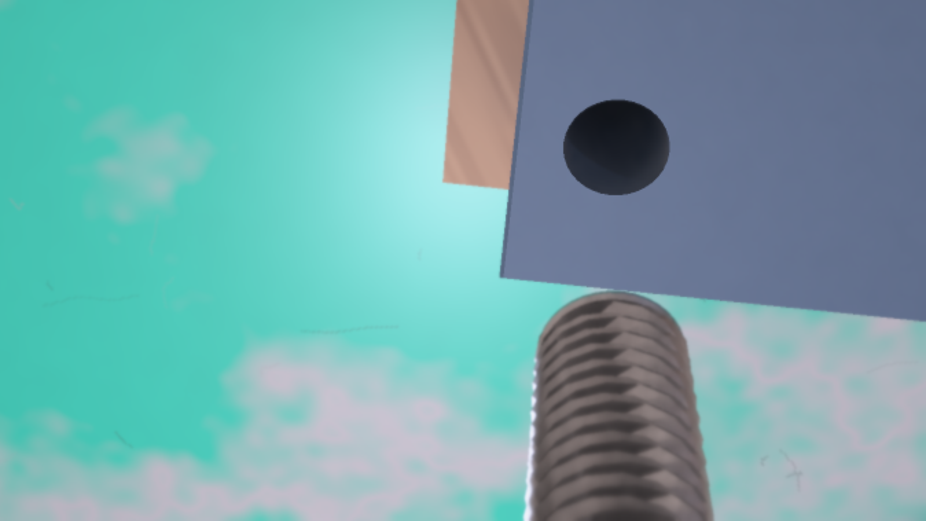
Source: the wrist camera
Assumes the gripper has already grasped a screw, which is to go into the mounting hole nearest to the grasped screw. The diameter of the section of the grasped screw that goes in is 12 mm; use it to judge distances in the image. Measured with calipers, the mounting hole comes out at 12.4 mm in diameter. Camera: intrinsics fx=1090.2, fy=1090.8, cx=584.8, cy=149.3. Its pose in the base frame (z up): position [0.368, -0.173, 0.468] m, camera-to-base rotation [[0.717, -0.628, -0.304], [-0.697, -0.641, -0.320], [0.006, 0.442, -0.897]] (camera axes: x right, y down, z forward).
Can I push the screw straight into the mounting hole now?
Not yet. Move the screw 1.6 mm right and 4.3 mm away from the camera. Then push it straight in.
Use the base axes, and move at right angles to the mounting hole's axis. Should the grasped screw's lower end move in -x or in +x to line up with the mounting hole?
-x
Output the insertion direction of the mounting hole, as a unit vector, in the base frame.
[0.00, 0.00, -1.00]
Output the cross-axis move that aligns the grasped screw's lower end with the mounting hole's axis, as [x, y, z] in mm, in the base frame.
[-1.6, -4.3, 0.0]
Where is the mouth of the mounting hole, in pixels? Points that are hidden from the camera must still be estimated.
(616, 148)
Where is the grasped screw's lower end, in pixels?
(611, 351)
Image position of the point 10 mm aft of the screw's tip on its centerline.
(615, 437)
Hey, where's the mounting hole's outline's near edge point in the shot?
(613, 99)
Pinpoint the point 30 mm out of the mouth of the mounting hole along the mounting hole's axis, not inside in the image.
(627, 293)
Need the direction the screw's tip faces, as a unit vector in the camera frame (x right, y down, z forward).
[-0.01, -0.43, 0.90]
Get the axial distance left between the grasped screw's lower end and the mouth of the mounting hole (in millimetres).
44.3 mm
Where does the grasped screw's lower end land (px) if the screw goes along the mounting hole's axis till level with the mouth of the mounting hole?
(600, 115)
